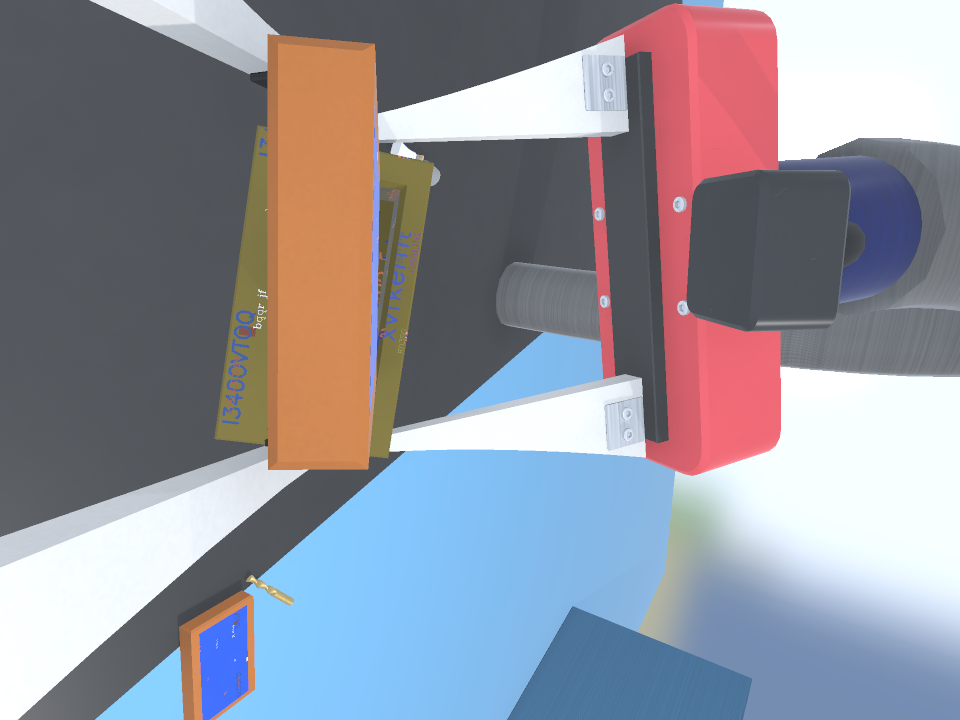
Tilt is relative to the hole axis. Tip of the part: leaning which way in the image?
Right
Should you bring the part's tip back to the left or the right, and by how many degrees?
The left, 3.3°
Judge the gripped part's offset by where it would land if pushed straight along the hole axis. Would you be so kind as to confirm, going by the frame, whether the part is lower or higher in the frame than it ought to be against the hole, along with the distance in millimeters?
Higher, 5 mm
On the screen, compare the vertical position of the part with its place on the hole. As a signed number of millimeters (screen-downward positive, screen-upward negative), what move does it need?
+5 mm
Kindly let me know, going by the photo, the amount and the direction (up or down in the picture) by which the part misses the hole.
Up, 5 mm
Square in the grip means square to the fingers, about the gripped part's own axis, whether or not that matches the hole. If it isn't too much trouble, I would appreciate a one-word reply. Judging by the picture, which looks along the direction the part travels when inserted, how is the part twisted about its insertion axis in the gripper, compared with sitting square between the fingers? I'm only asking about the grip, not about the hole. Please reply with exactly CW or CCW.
CW
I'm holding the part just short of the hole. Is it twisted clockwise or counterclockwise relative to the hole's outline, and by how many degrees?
Counterclockwise, 7.6 degrees.
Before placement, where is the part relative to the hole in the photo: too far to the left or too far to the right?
It's too far to the right.
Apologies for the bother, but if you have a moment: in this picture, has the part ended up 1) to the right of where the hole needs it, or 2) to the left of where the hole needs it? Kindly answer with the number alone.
1
